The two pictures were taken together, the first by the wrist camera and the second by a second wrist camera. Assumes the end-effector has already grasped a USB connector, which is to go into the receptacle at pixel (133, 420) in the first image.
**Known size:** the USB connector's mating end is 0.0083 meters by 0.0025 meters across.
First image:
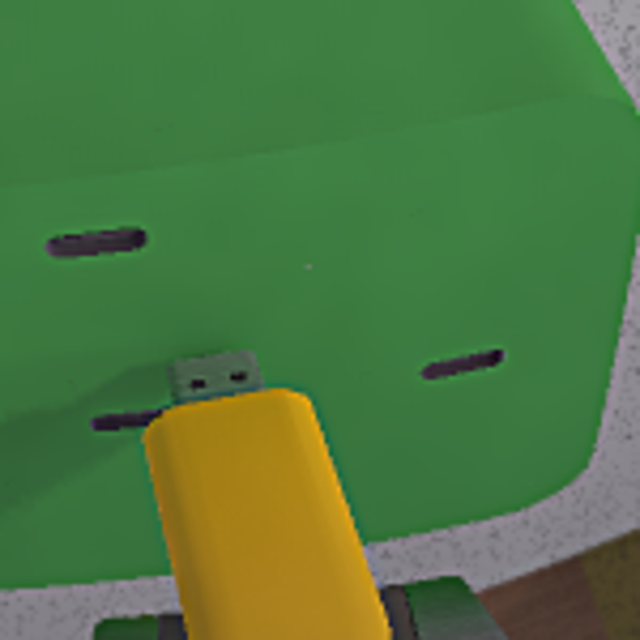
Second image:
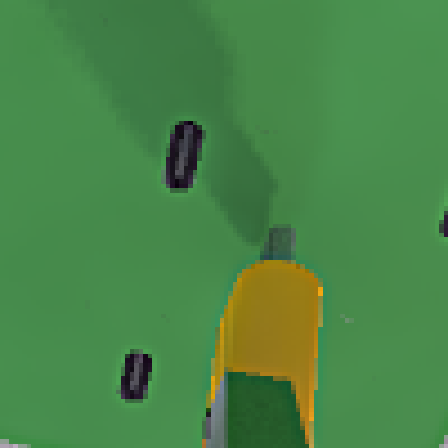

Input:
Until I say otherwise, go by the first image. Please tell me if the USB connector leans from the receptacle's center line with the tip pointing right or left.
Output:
left
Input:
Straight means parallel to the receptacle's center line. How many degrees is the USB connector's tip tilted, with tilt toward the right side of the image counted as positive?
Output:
-5.2°
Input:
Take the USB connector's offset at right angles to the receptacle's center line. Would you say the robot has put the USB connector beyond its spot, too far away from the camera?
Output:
No
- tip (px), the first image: (210, 362)
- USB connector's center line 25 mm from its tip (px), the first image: (275, 587)
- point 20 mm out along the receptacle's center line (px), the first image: (149, 591)
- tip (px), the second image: (274, 251)
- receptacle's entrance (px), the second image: (183, 156)
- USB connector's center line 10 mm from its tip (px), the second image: (266, 332)
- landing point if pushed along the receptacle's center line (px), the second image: (275, 238)
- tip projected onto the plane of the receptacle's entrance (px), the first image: (208, 347)
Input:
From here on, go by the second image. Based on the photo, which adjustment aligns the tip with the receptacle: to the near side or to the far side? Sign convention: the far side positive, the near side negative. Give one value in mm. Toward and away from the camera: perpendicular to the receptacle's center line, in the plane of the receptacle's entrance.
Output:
-8.9
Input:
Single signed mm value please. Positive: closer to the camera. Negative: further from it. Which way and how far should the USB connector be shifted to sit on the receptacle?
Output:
8.9
